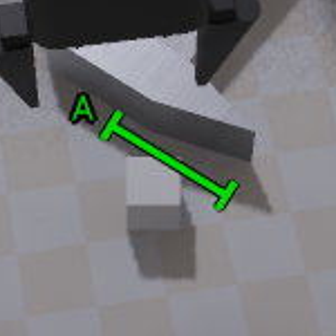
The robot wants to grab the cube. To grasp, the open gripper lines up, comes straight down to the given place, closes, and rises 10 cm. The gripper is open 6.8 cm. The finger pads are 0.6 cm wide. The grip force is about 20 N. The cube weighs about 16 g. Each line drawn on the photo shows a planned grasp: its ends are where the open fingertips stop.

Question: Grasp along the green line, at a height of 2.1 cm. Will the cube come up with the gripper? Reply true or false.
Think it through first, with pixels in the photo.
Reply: Open fingertips: (111, 125) and (226, 195)
Way in: clear.
The fingers overlap it by 0.5 cm from their tips.
They meet a corner or a slope.
That's too steep for friction to hold.
Answer: false
